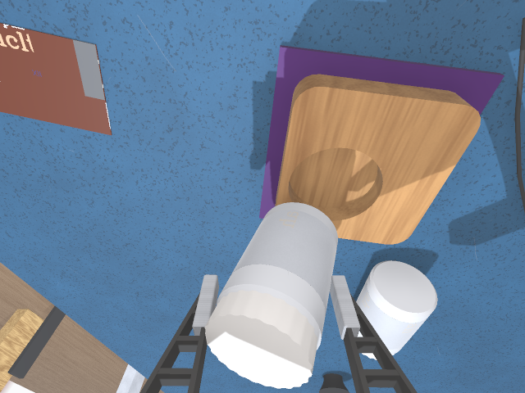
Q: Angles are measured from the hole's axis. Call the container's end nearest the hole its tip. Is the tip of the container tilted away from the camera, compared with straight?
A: Yes
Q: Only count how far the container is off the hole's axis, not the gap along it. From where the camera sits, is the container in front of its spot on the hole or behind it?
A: behind
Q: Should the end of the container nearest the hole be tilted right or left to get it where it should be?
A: left
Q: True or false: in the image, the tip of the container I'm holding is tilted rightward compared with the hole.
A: True
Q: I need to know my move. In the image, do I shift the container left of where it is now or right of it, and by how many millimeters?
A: Right of it, 23.4 mm
